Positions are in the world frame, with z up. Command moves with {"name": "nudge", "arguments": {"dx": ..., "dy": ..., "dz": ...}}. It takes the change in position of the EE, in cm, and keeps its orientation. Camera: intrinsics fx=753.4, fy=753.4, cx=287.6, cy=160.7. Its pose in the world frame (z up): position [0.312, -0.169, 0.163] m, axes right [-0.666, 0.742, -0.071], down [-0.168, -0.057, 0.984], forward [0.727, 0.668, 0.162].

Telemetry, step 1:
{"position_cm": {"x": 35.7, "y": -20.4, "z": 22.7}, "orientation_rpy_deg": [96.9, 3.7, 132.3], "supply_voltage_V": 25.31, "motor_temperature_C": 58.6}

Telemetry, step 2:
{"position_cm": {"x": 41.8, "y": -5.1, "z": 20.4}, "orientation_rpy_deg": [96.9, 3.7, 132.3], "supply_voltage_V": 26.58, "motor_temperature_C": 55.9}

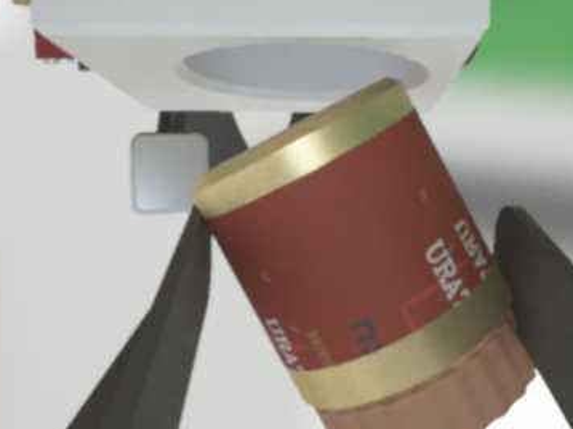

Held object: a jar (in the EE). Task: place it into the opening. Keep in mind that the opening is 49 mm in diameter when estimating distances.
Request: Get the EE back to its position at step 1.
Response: {"name": "nudge", "arguments": {"dx": -6.1, "dy": -15.3, "dz": 2.3}}
